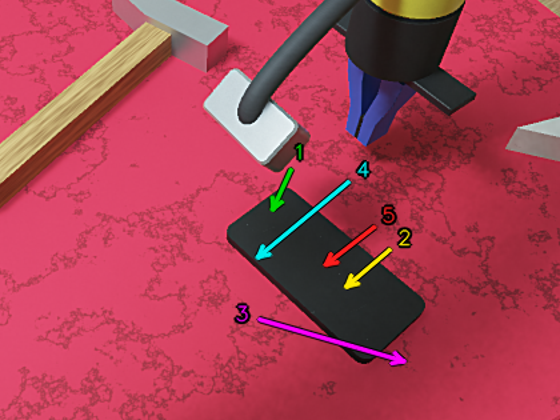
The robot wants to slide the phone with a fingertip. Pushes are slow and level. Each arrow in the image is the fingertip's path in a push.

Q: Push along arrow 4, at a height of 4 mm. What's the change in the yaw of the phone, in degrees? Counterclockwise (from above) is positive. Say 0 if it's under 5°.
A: 45
